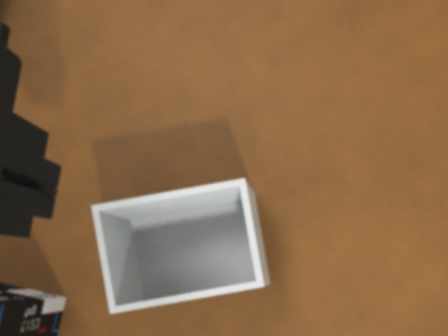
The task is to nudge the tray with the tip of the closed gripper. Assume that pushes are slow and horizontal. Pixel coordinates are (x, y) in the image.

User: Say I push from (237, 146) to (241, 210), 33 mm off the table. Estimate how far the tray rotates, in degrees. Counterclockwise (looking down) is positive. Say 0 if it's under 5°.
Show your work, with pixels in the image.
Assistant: In the image, it goes mostly down.
The center of mass is at (190, 248).
The push's line passes right of the center of mass.
Pushing down, right of the center of mass, turns it clockwise.
Answer: -29
